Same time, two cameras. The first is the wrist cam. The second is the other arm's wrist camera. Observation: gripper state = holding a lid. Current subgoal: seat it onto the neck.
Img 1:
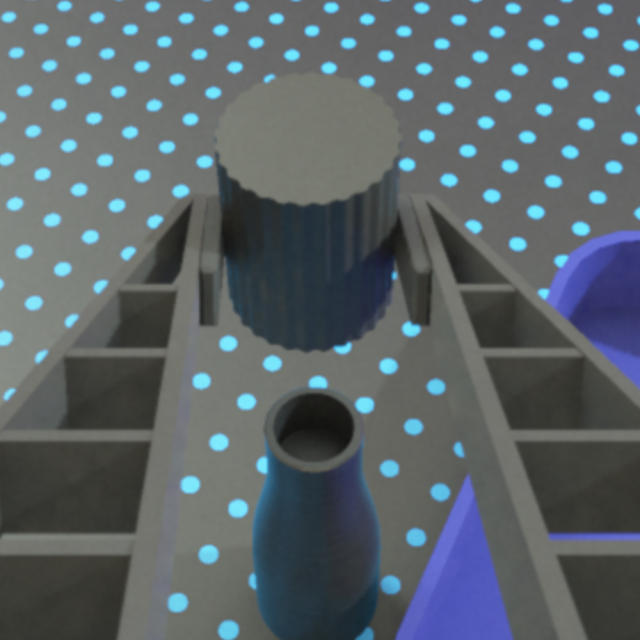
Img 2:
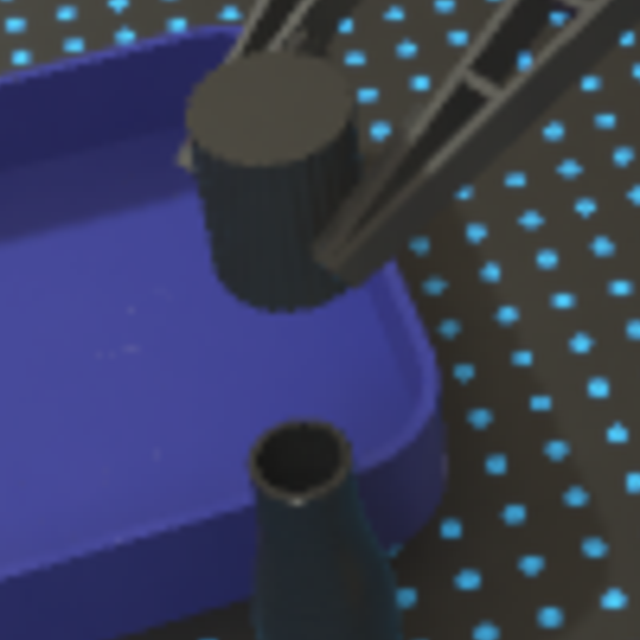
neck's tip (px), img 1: (313, 426)
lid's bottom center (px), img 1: (310, 285)
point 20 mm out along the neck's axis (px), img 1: (312, 350)
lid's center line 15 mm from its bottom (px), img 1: (309, 207)
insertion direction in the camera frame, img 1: [0.04, 0.67, 0.74]
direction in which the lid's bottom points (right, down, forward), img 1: [0.04, 0.67, 0.74]
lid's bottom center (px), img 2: (292, 253)
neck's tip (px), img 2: (300, 457)
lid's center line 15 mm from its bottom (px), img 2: (279, 174)
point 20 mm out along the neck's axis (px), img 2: (285, 369)
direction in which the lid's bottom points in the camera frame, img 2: [0.02, 0.70, 0.72]
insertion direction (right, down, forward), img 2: [0.02, 0.70, 0.72]
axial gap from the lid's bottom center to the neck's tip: 40.3 mm
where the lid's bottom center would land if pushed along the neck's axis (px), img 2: (321, 441)
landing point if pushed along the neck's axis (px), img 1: (314, 450)
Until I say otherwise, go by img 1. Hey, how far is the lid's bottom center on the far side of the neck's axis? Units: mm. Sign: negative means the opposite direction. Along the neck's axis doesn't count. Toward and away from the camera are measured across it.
-4.2
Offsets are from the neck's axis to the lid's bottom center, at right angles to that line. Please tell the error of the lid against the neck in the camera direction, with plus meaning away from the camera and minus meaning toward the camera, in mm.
-4.2 mm
